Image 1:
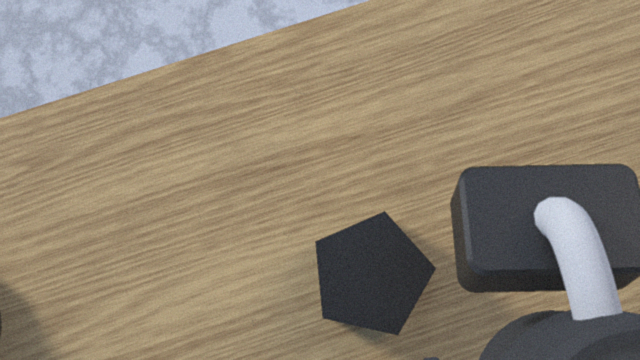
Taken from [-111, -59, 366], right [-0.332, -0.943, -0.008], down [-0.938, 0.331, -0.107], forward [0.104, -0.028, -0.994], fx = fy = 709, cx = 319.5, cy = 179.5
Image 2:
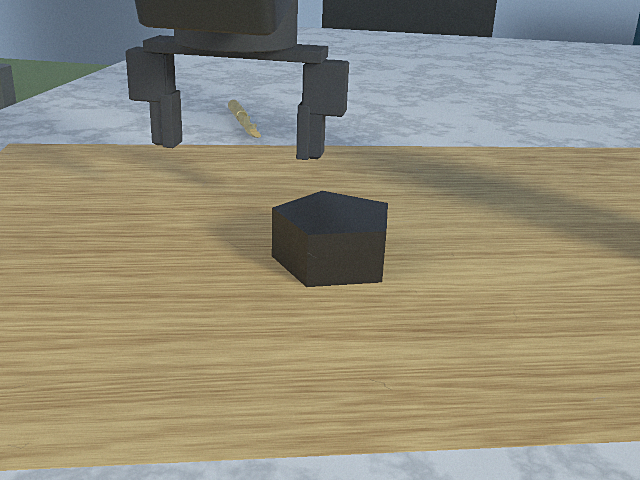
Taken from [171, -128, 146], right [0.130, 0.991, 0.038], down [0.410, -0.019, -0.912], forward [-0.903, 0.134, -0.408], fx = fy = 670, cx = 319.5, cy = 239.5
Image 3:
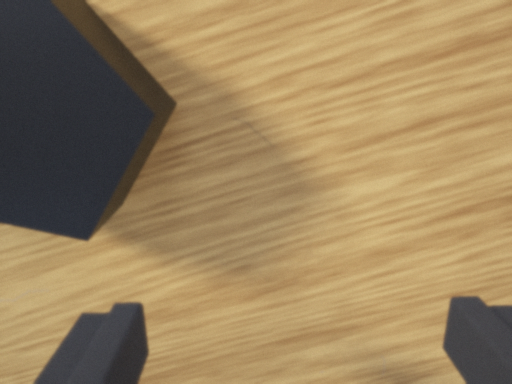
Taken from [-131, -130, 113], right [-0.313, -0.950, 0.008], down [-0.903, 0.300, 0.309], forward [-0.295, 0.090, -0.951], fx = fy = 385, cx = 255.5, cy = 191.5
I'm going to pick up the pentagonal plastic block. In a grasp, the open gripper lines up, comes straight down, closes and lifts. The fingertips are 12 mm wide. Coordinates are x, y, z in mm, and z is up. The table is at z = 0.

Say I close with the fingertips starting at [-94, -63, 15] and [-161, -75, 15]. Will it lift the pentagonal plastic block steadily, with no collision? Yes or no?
Yes
